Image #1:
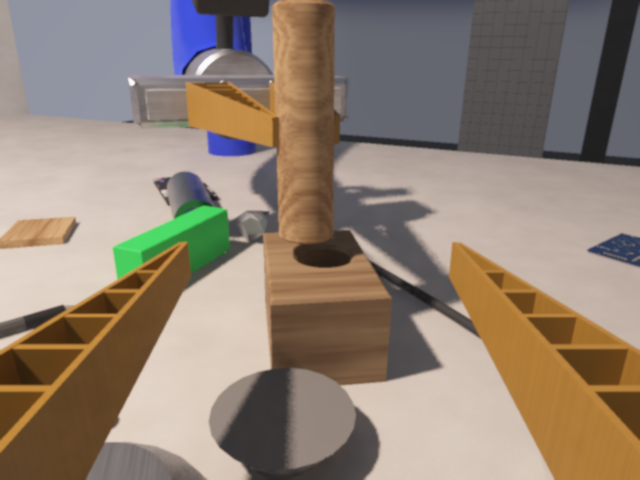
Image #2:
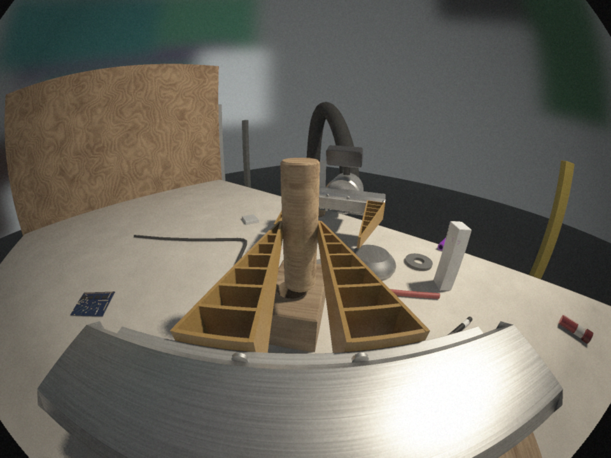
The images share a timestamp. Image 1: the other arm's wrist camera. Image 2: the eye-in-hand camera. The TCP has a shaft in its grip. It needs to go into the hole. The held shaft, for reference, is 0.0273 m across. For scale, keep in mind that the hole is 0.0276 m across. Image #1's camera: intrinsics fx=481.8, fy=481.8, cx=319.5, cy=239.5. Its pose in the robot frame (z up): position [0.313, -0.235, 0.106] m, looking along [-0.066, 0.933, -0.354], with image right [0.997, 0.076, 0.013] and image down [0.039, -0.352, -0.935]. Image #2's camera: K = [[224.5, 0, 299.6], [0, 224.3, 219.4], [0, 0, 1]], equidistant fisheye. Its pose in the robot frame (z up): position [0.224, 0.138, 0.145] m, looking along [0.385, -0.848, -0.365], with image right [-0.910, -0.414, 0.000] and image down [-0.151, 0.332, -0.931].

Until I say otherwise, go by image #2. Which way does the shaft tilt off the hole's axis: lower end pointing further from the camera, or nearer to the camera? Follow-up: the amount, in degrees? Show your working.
If it were straight, the shaft would be seen about 52° from end-on
It's seen about 50° from end-on
Its rear end leans 52 - 50 = 2° nearer to the camera, so its lower end points further from the camera
Final answer: 2° further

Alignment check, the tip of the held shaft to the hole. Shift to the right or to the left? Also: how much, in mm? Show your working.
Lower end at (300, 283), hole at (291, 287)
Gap along the axis ≈ 9.4 mm
Pushed straight in, it lands at (300, 291)
Its miss has a component of 8.3 px to the right
Scale that way ≈ 1.08 px/mm
Offset = 8.3 / 1.08 = 7.7 mm
Final answer: 7.7 mm left

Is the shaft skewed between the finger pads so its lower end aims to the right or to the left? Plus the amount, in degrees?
0°

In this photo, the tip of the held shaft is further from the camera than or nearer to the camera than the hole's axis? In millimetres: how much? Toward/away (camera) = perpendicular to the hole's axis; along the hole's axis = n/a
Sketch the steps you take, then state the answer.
Image #2: lower end at (300, 283), hole at (291, 287)
Image #1: lower end at (306, 236), hole at (324, 255)
Let g be the gap along the axis, d the offset away from image #2's camera, and s the offset to the right in image #2
s ≈ 7.7 mm
In image #2 it looks 3.8 mm out along the axis: 0.78 g + 0.62 d - 0.01 s = 3.8
In image #1 it looks 9.5 mm out along the axis: 0.92 g - 0.36 d - 0.15 s = 9.5
Solving: g = 9.4 mm, d = -5.6 mm
Final answer: 5.6 mm nearer

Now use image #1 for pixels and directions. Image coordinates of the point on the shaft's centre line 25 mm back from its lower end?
(305, 187)

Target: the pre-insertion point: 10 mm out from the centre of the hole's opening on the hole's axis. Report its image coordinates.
(324, 236)

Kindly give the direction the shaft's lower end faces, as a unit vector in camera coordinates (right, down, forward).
[0.00, 0.95, 0.32]

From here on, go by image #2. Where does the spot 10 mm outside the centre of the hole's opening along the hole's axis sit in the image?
(291, 279)

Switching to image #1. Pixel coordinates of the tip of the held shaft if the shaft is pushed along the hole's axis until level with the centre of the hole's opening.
(306, 253)

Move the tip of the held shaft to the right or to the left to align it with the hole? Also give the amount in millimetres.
9.1 mm right

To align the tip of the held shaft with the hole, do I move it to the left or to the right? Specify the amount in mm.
9.1 mm right

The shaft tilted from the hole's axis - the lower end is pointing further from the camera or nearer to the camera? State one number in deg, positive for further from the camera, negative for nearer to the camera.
-2

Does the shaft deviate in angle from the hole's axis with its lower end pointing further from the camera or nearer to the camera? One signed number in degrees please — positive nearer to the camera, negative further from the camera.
2
